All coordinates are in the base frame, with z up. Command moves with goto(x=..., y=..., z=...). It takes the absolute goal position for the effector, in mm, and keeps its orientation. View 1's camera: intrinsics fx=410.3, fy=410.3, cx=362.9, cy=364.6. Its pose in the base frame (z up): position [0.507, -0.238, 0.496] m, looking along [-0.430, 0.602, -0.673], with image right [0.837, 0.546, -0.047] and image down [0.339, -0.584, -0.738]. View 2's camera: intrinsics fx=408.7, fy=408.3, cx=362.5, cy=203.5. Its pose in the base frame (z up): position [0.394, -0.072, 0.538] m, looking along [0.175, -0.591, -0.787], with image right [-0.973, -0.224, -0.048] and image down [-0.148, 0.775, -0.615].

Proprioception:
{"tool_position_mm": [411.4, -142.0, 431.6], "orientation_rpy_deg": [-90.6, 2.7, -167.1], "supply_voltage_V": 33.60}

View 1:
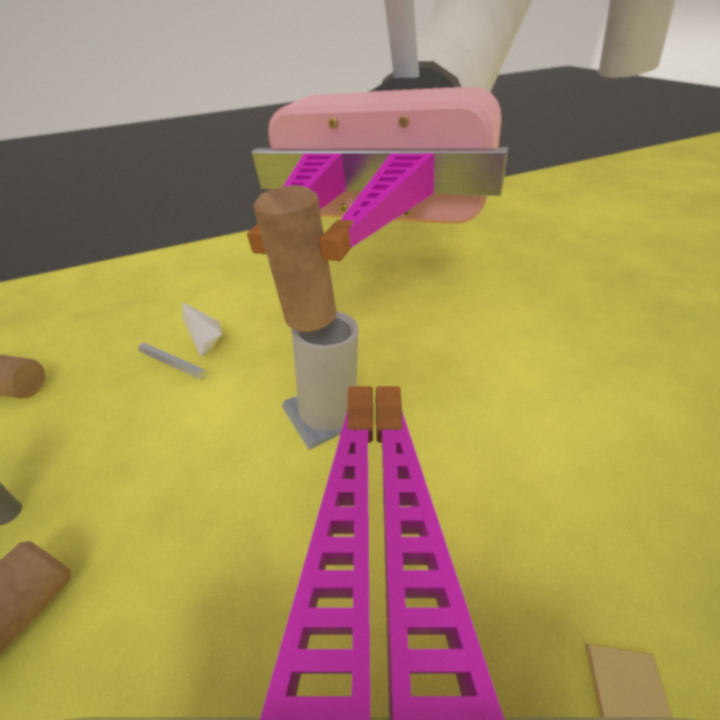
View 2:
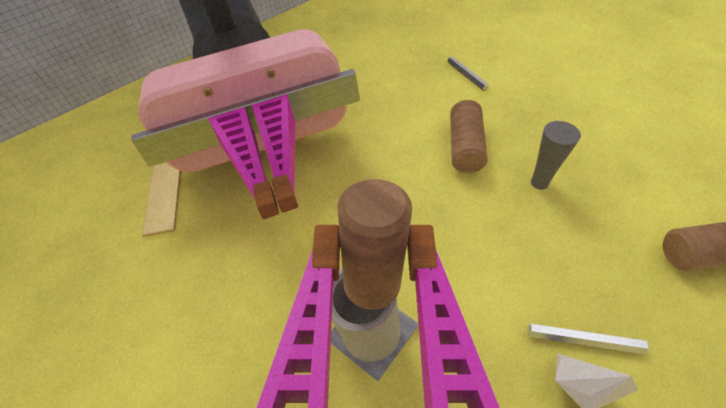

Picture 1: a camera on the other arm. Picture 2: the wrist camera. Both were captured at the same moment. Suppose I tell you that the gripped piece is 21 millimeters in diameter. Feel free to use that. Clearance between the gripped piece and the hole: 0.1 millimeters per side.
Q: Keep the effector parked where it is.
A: goto(x=411.4, y=-142.0, z=431.6)
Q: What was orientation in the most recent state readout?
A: [-90.6, 2.7, -167.1]
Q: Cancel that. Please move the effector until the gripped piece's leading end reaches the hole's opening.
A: goto(x=415.6, y=-139.3, z=426.9)
